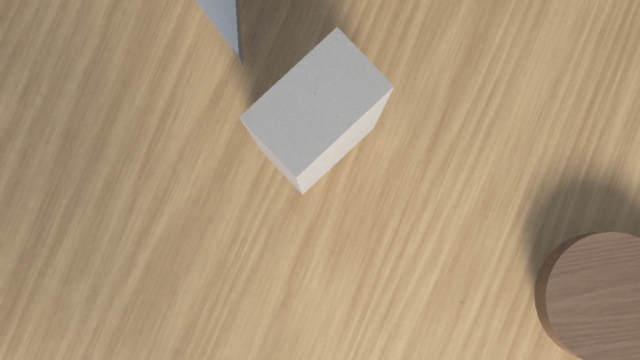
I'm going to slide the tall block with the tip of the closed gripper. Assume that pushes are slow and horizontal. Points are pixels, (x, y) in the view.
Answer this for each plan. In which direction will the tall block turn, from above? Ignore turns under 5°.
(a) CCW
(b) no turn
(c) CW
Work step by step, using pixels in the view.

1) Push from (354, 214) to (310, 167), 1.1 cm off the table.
Center of mass: (317, 123)
Looking along the push, its line passes 1.4 cm left of the center of mass.
Pushing on the left turns it clockwise.
Answer: c
